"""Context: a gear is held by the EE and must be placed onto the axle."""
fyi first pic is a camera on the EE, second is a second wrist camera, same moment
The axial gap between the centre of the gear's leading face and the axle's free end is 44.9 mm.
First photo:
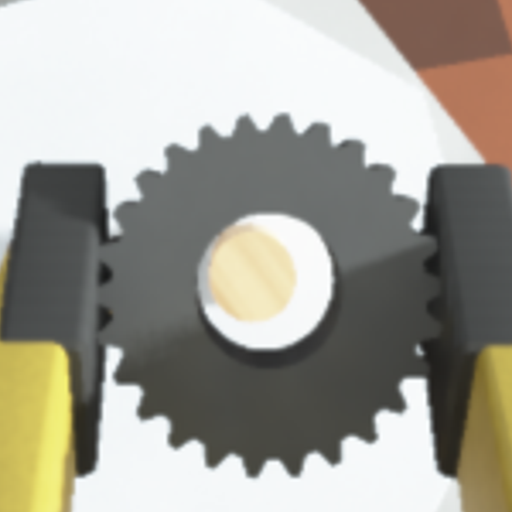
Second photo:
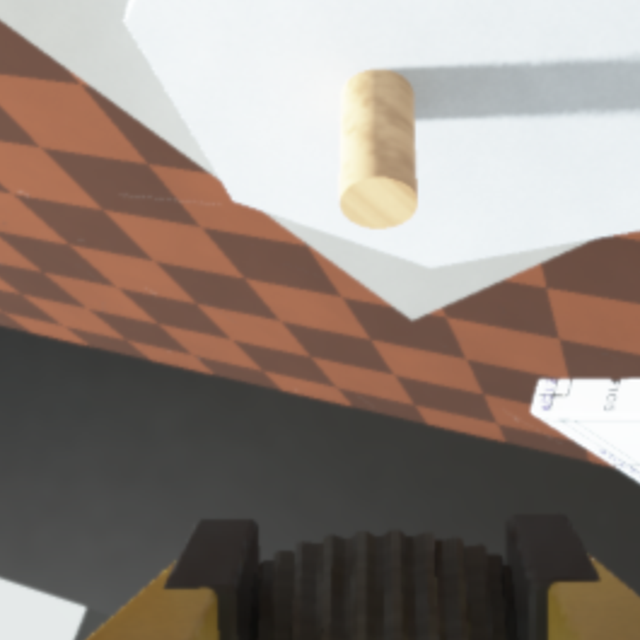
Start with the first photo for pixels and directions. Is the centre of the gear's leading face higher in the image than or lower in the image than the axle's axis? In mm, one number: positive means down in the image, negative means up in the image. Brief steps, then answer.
Leading end at (264, 277), axle at (253, 277)
Gap along the axis ≈ 44.9 mm
Pushed straight on, it lands at (252, 239)
Its miss has a component of 37.6 px up in the image
Scale that way ≈ 9.57 px/mm
Offset = 37.6 / 9.57 = 3.9 mm
Final answer: -3.9
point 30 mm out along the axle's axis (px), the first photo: (260, 308)
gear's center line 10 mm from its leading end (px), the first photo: (268, 290)
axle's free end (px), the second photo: (378, 204)
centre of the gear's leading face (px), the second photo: (383, 581)
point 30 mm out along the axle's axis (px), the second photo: (381, 425)
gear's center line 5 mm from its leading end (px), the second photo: (383, 633)
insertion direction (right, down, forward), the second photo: [-0.02, -0.80, 0.60]
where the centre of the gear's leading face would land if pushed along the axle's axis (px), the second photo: (379, 225)
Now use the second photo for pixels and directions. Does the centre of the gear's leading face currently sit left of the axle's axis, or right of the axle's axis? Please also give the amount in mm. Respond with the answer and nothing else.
right, 0.1 mm
